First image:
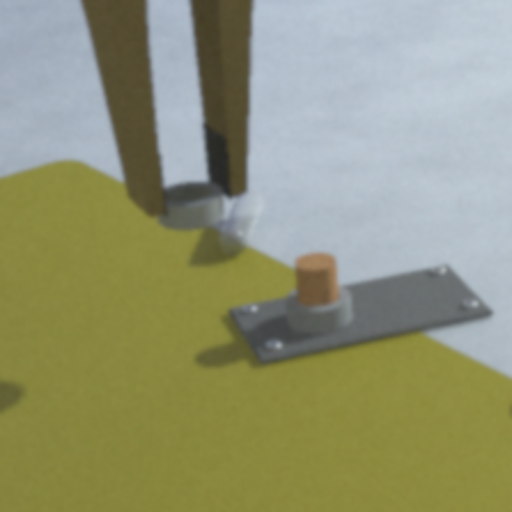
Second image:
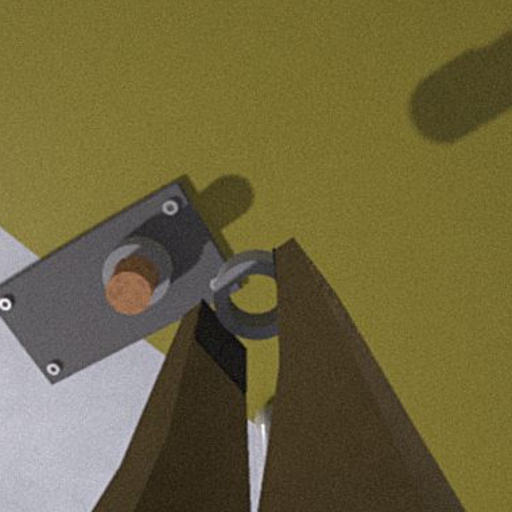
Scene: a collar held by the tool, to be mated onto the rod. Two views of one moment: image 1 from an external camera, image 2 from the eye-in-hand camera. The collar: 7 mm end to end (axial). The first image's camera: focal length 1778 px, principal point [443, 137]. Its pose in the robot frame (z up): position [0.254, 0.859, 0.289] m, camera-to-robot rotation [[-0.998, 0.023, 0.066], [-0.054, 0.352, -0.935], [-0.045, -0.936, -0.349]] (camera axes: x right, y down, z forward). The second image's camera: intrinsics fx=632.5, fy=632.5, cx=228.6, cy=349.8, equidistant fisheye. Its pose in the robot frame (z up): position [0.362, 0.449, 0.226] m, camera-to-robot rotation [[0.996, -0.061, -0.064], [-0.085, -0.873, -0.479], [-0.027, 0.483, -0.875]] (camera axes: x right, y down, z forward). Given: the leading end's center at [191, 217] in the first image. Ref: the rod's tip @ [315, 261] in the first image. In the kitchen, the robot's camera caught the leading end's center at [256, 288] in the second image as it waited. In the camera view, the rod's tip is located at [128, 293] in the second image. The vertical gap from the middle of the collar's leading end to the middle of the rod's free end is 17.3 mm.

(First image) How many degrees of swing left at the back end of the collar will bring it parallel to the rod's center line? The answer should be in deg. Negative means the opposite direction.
0
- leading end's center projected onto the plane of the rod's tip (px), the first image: [196, 272]
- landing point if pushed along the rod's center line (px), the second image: [255, 261]
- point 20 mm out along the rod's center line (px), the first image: [310, 198]
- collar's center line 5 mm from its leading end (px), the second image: [256, 297]
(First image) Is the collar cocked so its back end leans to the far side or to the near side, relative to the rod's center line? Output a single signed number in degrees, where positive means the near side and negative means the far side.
0
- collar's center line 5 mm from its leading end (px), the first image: [189, 201]
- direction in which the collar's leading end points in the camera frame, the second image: [0.03, -0.48, 0.88]
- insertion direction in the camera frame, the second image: [0.03, -0.48, 0.88]
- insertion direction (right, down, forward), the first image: [0.04, 0.94, 0.35]
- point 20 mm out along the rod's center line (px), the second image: [114, 327]
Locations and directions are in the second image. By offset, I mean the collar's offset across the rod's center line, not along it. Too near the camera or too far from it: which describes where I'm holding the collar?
Too near the camera.
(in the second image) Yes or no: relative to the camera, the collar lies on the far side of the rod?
No
